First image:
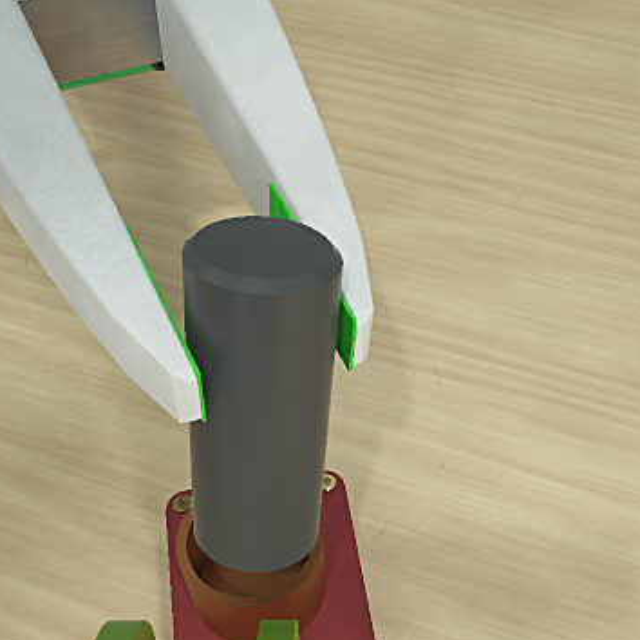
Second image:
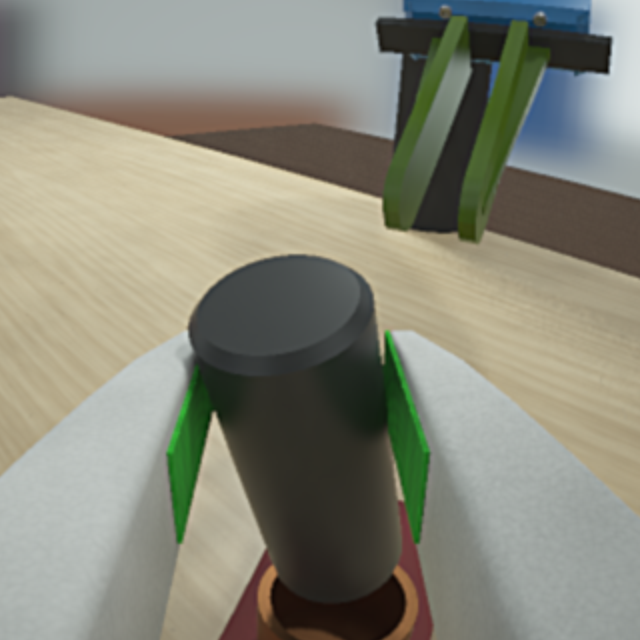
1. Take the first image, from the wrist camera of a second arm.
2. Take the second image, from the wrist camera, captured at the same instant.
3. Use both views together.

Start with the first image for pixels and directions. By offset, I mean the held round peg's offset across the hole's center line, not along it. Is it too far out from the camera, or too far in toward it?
Too far in toward the camera, 4.9 mm.

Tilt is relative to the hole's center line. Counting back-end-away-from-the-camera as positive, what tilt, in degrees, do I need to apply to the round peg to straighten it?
-15 degrees

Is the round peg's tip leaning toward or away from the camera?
It's leaning toward the camera.

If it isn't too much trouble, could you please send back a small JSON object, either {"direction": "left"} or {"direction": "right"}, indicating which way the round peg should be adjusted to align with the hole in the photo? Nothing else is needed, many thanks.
{"direction": "left"}

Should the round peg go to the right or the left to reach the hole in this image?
The left

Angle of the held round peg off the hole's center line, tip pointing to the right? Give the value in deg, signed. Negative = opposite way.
-10

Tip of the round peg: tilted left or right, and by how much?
Left by 10°

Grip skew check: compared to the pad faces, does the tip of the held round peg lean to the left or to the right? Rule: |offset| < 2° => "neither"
Left
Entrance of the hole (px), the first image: (249, 539)
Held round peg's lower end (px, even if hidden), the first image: (256, 533)
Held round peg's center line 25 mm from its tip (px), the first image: (258, 451)
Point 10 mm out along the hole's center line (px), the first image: (244, 519)
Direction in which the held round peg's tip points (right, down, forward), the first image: [-0.10, 0.74, 0.67]
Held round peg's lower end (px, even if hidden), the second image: (337, 550)
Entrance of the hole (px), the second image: (338, 597)
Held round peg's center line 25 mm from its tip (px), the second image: (321, 487)
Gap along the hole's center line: 10.8 mm
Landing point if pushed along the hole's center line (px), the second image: (333, 581)
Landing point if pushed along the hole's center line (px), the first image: (261, 554)
